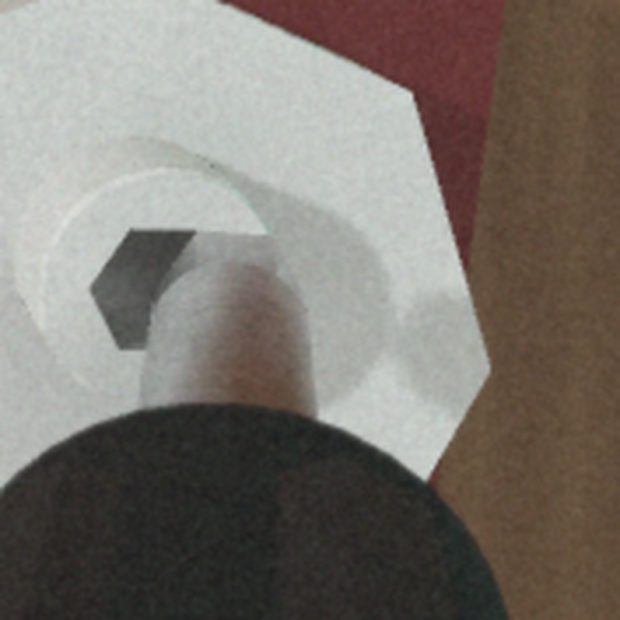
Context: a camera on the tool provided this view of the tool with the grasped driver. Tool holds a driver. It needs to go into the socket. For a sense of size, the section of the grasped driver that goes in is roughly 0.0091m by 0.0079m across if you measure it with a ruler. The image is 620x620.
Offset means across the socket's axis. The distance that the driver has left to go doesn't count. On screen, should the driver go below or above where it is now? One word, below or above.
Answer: below
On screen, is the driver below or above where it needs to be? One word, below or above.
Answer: above
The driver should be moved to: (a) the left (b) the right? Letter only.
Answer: a
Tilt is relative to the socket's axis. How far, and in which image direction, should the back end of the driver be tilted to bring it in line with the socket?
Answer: 14.8° to the right
